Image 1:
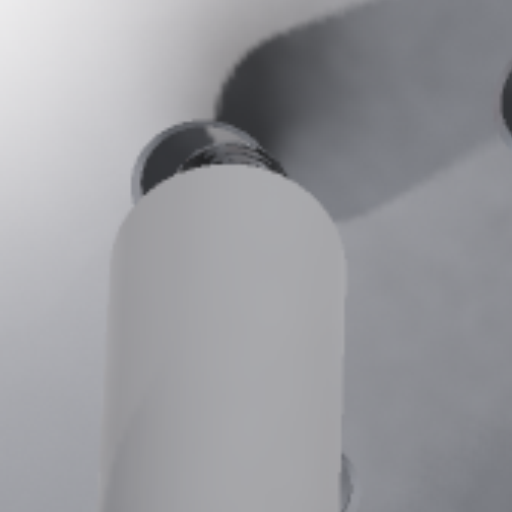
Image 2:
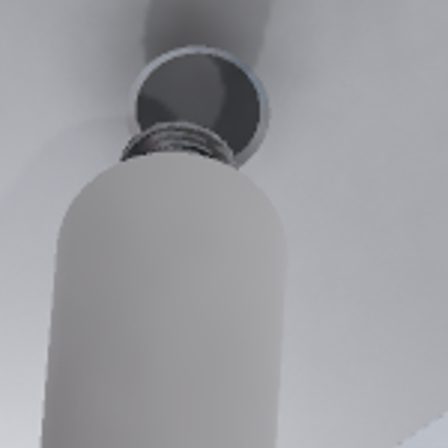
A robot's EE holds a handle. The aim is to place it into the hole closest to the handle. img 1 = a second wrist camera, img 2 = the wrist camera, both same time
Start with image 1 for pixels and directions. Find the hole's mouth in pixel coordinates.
(203, 187)

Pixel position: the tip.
(231, 196)

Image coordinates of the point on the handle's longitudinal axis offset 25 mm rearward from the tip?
(227, 286)

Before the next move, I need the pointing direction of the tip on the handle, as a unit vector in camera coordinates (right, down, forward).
[-0.05, -0.30, 0.95]

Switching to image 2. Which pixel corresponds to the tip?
(178, 173)

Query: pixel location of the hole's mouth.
(198, 113)

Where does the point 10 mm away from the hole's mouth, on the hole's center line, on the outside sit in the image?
(196, 144)

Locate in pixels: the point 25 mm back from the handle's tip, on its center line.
(171, 270)

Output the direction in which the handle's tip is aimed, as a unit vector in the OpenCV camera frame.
[-0.03, -0.34, 0.94]

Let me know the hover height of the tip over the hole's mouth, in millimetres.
9.4

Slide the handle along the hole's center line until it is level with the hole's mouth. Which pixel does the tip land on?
(180, 144)

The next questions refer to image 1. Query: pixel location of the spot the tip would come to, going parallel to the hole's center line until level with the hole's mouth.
(233, 166)

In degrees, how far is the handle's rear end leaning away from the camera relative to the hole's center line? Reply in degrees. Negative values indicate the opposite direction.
-1

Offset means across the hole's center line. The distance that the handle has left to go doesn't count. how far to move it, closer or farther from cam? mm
farther, 3.4 mm

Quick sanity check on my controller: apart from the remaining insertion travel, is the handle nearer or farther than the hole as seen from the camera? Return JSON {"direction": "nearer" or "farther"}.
{"direction": "nearer"}
